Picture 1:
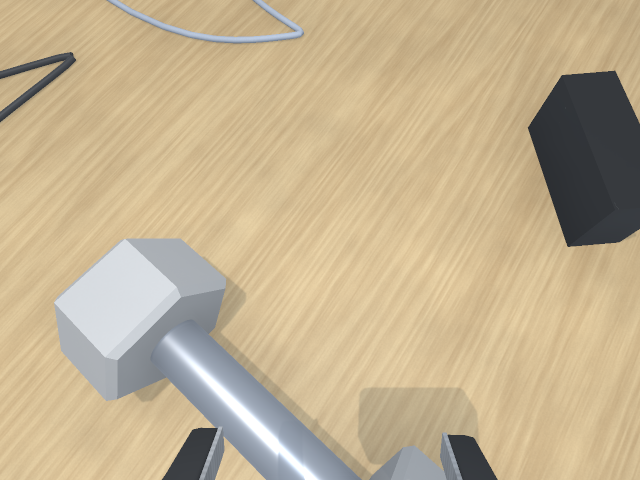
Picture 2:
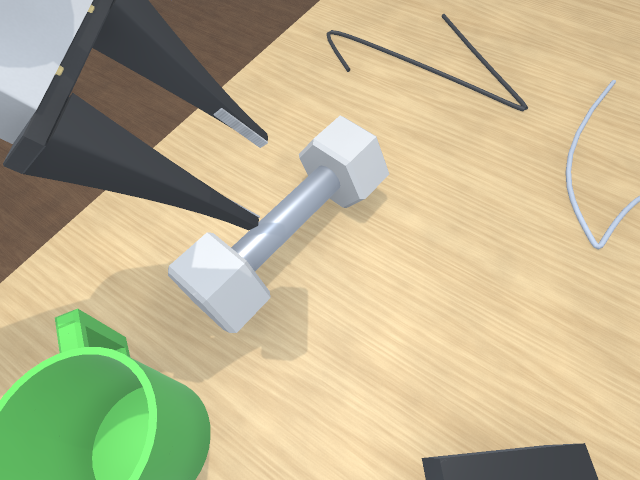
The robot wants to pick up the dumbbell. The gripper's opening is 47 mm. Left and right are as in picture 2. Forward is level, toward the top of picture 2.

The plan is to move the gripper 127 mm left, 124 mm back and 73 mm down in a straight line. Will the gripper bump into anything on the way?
Yes
